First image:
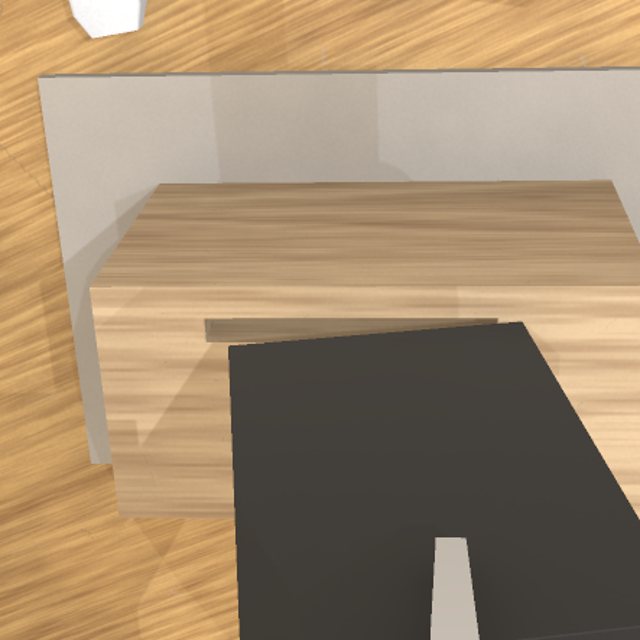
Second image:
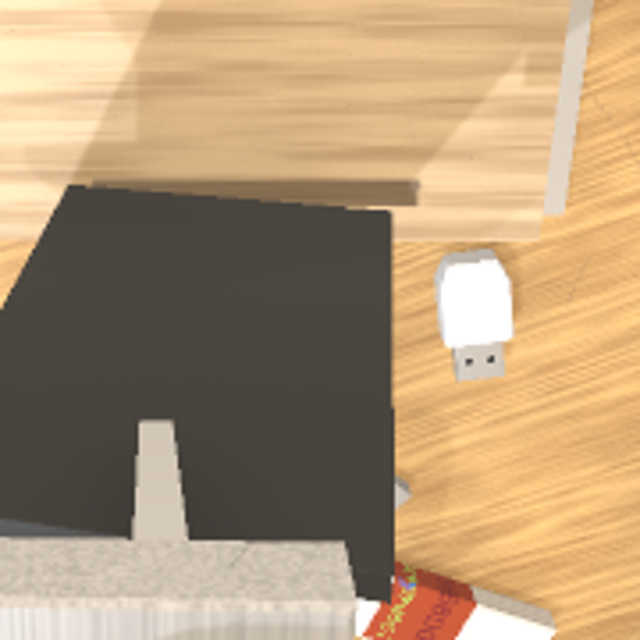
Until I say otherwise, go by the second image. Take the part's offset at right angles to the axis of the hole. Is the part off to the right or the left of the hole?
It's off to the left.
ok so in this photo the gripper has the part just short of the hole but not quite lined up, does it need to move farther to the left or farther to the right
farther to the right
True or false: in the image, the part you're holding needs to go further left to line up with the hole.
False
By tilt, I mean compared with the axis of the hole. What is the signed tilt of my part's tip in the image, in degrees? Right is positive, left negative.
10.4°
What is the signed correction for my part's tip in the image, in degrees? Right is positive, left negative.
-10.4°
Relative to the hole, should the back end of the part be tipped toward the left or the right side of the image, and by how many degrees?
Toward the right side, 10.4 degrees
